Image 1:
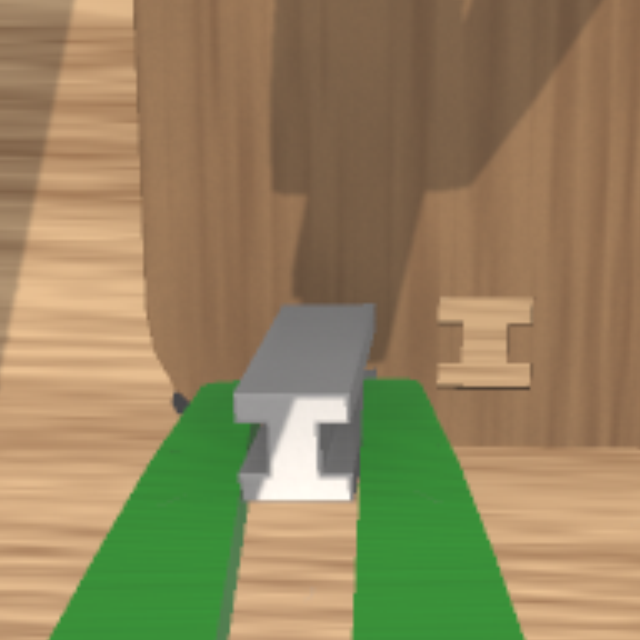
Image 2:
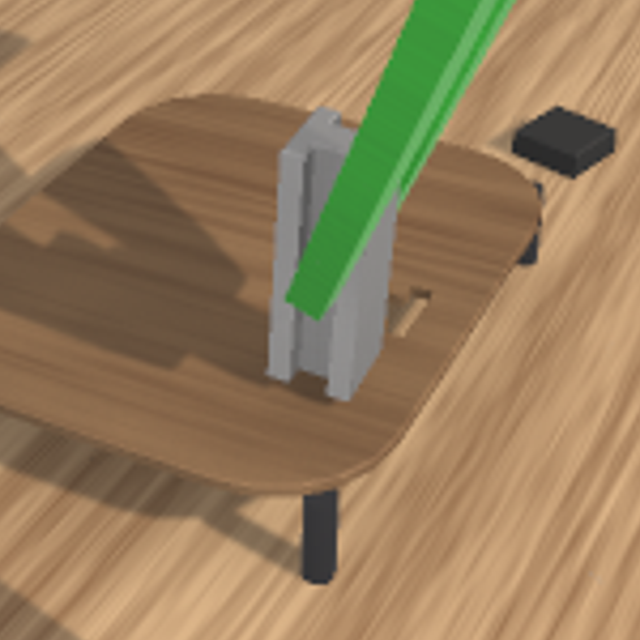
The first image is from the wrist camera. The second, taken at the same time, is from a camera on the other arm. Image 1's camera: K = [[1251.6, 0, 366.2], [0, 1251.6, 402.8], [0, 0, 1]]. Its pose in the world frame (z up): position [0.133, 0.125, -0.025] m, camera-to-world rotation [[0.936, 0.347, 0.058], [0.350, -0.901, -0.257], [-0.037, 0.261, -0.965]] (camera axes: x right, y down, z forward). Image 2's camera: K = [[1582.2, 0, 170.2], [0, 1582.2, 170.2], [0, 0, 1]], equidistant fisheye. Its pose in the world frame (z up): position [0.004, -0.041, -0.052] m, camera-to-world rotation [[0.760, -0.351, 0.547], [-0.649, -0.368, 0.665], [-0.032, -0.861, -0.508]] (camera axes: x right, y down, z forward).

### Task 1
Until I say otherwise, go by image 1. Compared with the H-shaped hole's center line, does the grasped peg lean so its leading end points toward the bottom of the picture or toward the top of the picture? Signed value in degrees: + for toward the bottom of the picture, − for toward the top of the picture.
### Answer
-3.8

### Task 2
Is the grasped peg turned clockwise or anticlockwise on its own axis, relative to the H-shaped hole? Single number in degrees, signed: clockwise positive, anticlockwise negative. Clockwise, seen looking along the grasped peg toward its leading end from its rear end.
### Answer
-2.0

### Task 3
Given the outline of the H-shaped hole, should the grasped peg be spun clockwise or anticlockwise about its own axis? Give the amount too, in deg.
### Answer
2.0° clockwise

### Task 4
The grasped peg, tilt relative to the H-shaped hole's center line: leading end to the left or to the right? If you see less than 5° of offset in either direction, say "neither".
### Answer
neither

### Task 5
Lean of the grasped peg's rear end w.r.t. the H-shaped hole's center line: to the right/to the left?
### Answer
Left
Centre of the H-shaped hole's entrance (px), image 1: [485, 344]
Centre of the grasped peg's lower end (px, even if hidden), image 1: [330, 348]
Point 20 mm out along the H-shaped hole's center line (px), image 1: [493, 378]
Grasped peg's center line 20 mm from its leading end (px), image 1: [314, 394]
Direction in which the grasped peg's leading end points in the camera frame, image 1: [0.08, -0.32, 0.94]
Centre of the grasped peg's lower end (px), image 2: [324, 364]
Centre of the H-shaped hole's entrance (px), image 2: [379, 303]
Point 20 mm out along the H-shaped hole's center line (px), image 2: [385, 193]
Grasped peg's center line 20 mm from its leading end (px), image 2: [334, 255]
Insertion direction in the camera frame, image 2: [0.03, 0.86, 0.51]
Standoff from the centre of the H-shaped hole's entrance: 3 mm
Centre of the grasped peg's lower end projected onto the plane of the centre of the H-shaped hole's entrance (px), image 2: [324, 379]
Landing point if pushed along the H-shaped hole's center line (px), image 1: [332, 344]

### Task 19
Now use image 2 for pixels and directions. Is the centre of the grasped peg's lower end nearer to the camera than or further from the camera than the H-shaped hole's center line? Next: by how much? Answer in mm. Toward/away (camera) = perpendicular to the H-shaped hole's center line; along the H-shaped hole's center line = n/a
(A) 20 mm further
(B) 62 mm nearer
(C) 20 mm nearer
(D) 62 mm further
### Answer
C

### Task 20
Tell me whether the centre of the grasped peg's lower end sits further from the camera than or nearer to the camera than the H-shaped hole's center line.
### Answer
Nearer
